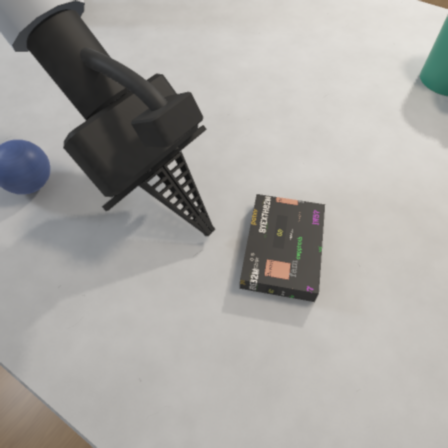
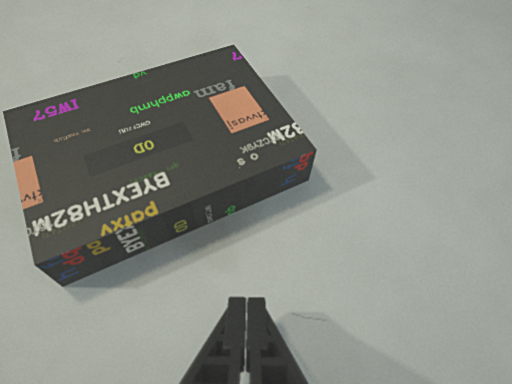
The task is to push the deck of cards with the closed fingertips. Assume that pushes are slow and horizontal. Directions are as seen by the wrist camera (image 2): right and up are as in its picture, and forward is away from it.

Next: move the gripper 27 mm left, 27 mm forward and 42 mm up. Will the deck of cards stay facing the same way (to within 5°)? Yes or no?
Yes
